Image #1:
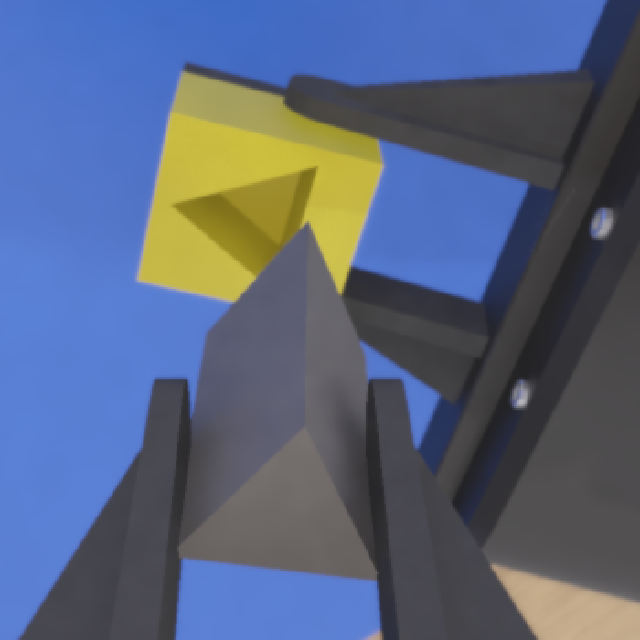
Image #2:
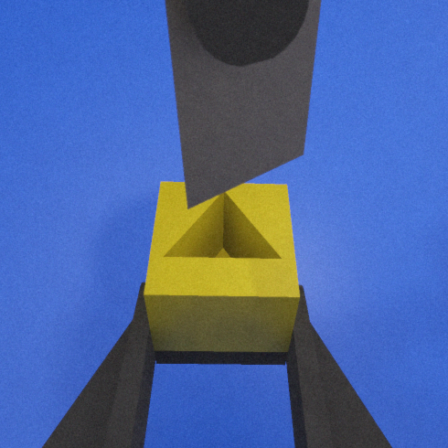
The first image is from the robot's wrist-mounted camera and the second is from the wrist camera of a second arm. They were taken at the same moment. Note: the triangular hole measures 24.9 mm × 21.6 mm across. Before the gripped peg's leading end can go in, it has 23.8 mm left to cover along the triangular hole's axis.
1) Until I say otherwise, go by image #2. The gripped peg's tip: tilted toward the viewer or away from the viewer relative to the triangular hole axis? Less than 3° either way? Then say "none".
none
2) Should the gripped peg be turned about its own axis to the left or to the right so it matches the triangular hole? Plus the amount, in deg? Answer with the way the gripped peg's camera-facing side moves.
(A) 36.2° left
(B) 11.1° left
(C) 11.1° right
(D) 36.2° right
A
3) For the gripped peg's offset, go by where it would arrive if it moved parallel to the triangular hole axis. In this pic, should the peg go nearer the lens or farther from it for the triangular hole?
Farther
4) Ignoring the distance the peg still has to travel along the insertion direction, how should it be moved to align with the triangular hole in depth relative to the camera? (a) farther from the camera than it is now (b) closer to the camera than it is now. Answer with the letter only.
a
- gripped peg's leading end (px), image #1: (293,305)
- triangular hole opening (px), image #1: (256,224)
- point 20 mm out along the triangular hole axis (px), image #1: (253,283)
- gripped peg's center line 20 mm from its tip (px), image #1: (290,388)
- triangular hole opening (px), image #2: (223,233)
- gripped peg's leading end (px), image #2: (224,160)
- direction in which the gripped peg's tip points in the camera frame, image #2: [0.01, 0.66, 0.75]
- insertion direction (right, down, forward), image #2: [-0.03, 0.64, 0.76]
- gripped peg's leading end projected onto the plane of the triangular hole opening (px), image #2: (223,253)
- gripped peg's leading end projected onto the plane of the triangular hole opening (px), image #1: (291,232)
